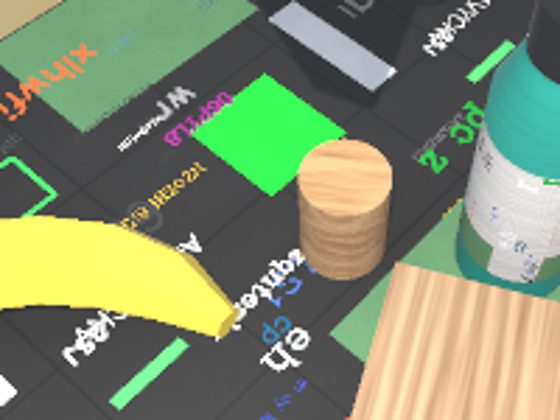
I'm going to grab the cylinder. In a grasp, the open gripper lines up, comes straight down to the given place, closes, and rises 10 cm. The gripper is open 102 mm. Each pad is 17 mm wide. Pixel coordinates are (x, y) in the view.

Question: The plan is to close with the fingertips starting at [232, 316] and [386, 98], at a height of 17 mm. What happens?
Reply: It's held firmly, and lifts cleanly.
